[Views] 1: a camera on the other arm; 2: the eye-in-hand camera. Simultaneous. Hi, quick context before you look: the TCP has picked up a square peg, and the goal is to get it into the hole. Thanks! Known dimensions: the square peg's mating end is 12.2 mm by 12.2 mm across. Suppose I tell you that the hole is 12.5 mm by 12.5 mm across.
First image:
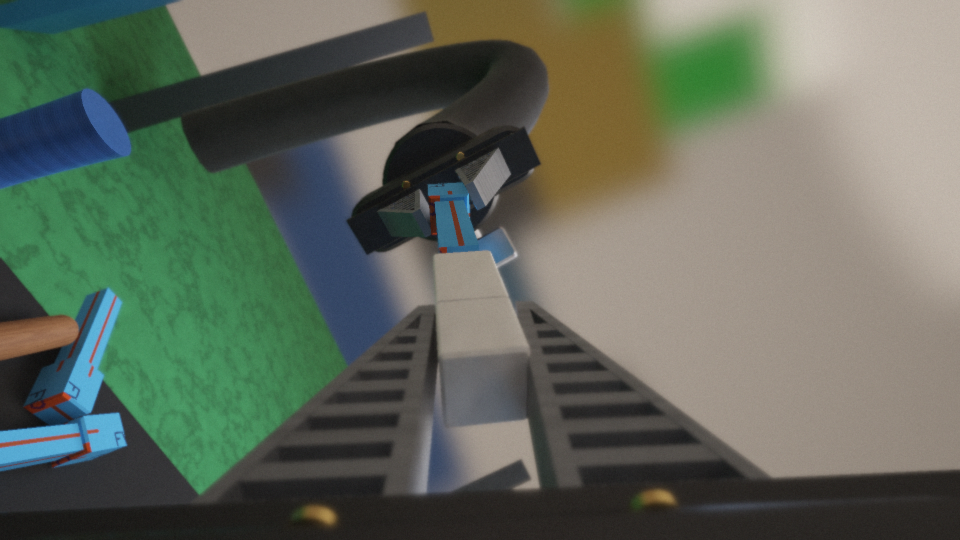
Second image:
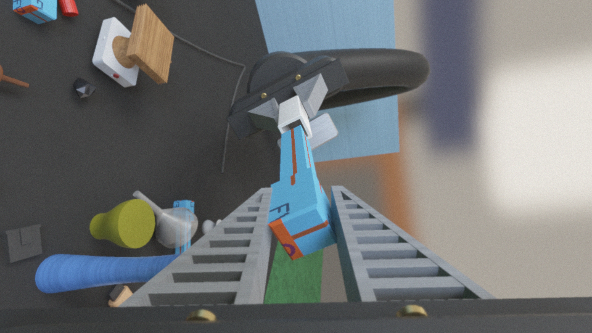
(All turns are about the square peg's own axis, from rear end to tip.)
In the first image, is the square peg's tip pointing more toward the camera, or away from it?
Toward
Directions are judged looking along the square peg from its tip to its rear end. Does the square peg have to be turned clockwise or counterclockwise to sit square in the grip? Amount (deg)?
24.2° counterclockwise
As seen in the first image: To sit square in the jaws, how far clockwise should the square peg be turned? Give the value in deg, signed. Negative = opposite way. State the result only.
-24.2
